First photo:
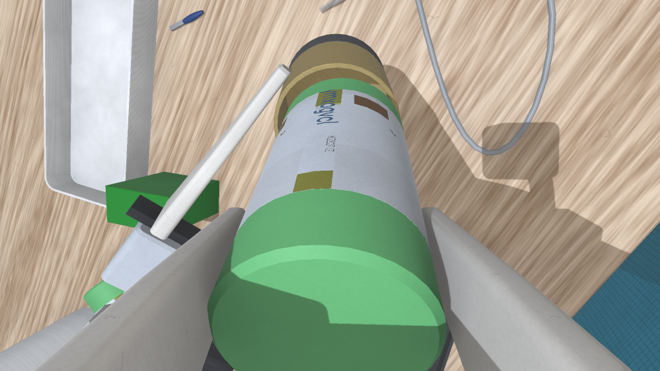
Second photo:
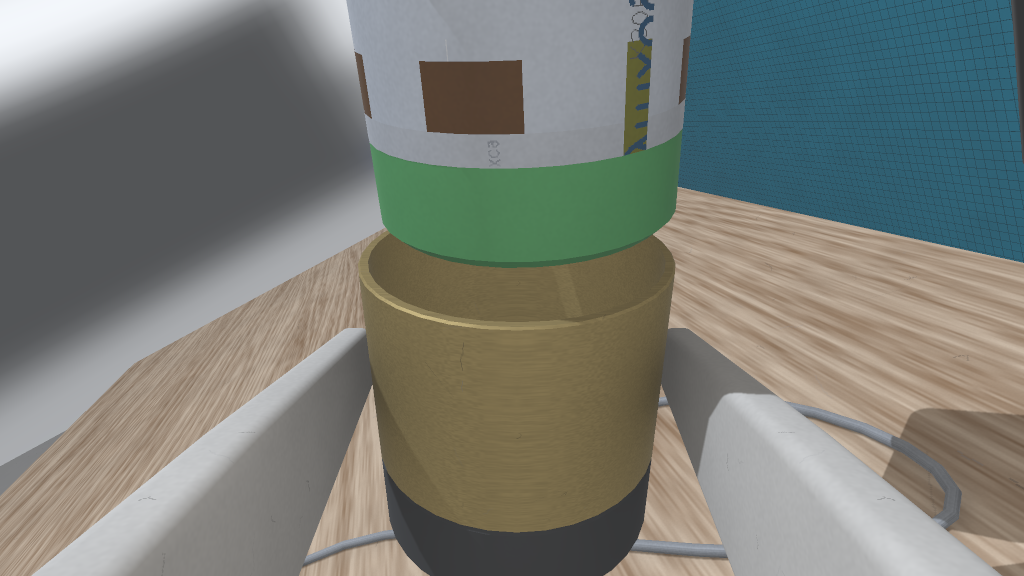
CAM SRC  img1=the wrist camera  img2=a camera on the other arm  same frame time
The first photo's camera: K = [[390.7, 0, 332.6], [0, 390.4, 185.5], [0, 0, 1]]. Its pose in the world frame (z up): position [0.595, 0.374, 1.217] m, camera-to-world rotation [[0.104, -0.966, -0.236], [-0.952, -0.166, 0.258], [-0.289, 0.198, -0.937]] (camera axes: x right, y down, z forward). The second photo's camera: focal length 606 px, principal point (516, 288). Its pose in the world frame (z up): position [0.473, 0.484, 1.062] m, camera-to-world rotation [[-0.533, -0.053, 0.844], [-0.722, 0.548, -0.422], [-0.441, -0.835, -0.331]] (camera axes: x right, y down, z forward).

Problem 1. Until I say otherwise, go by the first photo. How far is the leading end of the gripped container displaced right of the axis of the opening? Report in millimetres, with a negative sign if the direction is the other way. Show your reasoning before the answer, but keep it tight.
Leading end at (342, 135), opening at (337, 127)
Gap along the axis ≈ 8.7 mm
Pushed straight in, it lands at (342, 128)
Its miss has a component of 5.0 px right
Scale that way ≈ 2.0 px/mm
Offset = 5.0 / 2.0 = 2.5 mm
So: 2.5
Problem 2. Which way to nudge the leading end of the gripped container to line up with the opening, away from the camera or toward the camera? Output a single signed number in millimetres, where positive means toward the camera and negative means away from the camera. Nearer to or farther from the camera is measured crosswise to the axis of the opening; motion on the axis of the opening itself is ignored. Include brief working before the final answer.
The first photo: leading end at (342, 135), opening at (337, 127)
The second photo: leading end at (527, 208), opening at (516, 251)
Let g be the gap along the axis, d the offset away from the first photo's camera, and s the offset to the right in the first photo
s ≈ 2.5 mm
In the first photo it looks 4.0 mm out along the axis: 0.41 g + 0.91 d - 0.01 s = 4.0
In the second photo it looks 8.5 mm out along the axis: 0.92 g - 0.28 d + 0.26 s = 8.5
Solving: g = 8.7 mm, d = 0.5 mm
So: 0.5
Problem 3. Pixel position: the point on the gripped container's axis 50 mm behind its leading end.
(337, 192)
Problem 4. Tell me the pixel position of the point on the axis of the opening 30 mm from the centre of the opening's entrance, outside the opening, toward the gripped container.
(337, 155)
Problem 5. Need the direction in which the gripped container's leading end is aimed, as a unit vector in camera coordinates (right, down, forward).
[0.06, -0.54, 0.84]
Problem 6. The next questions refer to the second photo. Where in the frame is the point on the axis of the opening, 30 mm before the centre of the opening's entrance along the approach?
(516, 99)
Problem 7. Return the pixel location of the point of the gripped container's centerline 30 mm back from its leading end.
(521, 48)
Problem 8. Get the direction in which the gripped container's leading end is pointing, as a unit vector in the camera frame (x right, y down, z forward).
[0.05, 0.88, 0.47]
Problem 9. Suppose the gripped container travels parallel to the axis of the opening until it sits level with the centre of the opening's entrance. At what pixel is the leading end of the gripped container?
(527, 248)
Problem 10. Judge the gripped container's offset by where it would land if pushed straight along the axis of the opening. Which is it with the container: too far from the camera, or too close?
Too far from the camera, 1.3 mm.
